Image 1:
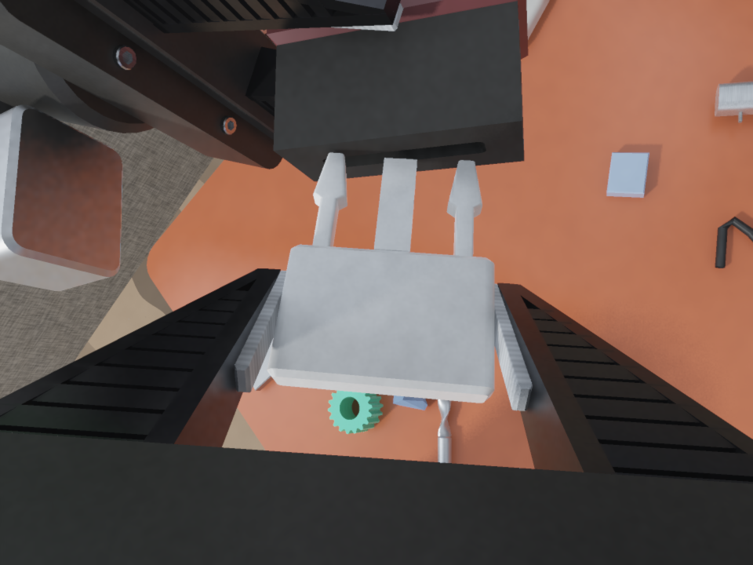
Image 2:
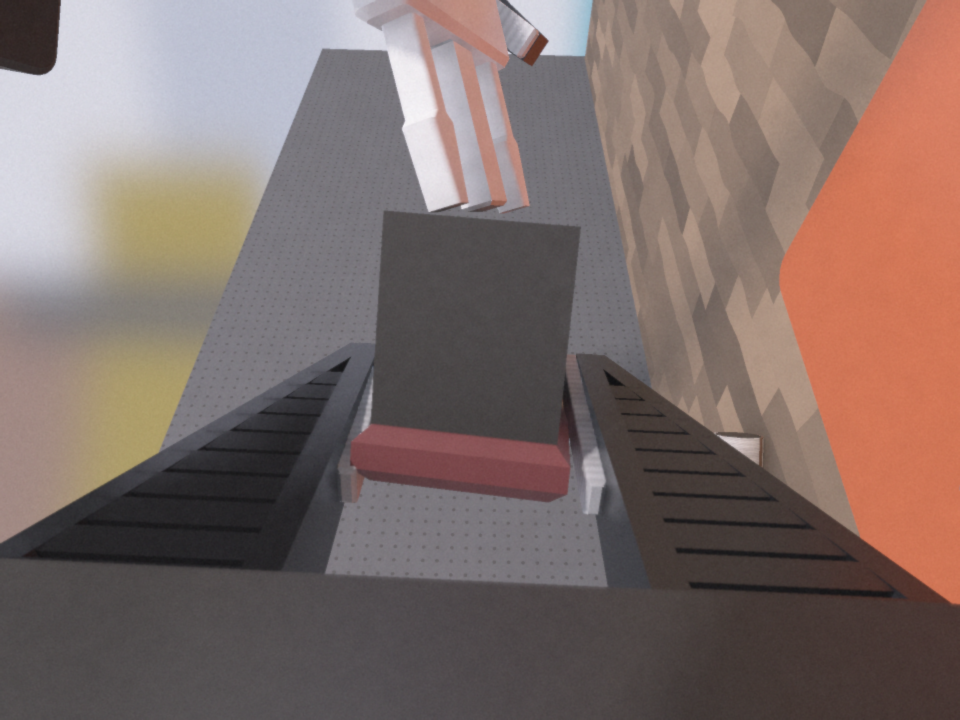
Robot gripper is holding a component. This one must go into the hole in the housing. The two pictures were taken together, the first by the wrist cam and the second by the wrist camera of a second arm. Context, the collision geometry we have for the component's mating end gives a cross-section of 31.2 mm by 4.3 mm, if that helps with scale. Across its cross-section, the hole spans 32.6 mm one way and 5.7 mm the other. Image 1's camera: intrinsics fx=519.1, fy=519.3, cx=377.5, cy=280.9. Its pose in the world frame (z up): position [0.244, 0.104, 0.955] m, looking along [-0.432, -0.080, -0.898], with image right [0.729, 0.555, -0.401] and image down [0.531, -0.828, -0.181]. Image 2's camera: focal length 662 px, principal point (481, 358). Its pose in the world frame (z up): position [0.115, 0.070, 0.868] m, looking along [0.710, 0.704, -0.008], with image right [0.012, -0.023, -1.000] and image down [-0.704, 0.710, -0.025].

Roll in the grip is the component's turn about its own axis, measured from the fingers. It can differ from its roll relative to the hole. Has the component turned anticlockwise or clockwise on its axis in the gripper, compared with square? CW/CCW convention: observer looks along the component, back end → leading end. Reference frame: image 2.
anticlockwise
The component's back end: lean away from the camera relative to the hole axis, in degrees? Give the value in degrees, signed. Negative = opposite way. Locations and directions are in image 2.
2
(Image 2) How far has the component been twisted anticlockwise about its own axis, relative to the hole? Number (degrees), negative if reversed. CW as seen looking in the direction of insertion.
-14
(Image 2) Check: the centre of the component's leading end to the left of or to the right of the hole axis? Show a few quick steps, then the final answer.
Leading end at (485, 208), hole at (500, 228)
Gap along the axis ≈ 2.5 mm
Pushed straight in, it lands at (484, 227)
Its miss has a component of 16.7 px to the left
Scale that way ≈ 7.53 px/mm
Offset = 16.7 / 7.53 = 2.2 mm
Final answer: left
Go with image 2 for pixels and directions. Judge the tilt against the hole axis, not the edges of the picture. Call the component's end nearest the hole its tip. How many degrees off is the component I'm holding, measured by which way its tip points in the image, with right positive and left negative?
19°
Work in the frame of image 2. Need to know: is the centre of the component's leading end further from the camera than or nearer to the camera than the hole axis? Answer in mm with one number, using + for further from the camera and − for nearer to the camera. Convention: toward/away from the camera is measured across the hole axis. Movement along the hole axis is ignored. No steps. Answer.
0.6
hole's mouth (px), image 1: (402, 156)
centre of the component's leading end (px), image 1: (400, 163)
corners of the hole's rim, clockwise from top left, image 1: (320, 159), (483, 141), (486, 152), (331, 168)
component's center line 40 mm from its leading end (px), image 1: (381, 362)
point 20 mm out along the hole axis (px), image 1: (402, 255)
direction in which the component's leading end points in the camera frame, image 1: [0.10, -0.89, 0.44]
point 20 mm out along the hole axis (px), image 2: (515, 70)
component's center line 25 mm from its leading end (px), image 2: (438, 16)
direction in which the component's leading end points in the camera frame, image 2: [0.24, 0.96, 0.11]
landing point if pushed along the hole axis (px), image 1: (400, 151)
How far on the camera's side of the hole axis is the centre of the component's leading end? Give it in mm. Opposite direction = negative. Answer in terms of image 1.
2.3
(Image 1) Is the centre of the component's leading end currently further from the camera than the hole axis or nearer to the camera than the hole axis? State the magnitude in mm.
nearer, 2.3 mm
